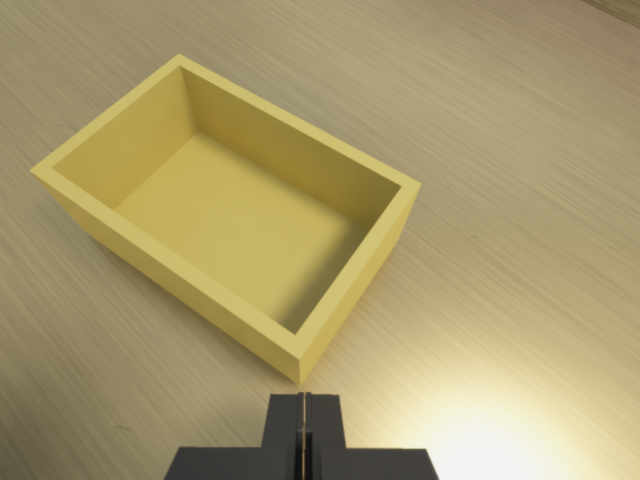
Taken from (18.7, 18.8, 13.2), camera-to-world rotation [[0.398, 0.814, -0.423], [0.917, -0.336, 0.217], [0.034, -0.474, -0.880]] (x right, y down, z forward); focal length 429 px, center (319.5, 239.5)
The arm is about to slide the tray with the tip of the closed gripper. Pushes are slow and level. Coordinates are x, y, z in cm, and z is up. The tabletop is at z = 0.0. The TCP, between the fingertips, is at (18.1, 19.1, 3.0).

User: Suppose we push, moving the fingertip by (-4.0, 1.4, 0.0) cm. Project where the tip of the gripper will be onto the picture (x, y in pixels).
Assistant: (295, 261)

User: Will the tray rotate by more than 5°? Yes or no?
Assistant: Yes

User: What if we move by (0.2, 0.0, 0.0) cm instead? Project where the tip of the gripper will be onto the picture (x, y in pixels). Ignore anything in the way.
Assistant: (306, 443)

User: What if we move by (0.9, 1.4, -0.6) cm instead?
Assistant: (377, 449)
